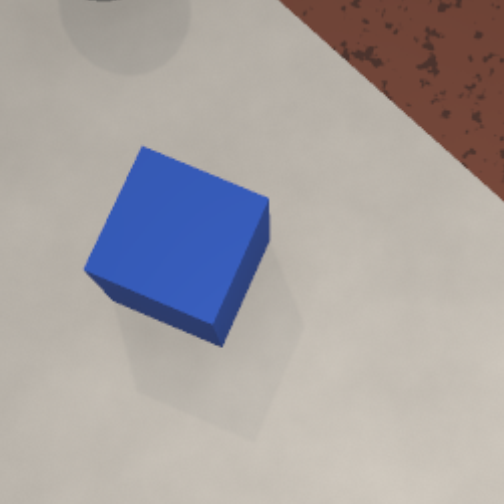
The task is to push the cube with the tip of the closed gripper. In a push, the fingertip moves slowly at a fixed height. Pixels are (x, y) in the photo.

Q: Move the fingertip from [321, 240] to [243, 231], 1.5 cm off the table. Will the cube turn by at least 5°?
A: Yes

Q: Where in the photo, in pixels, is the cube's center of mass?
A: [184, 253]

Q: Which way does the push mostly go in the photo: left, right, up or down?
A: left
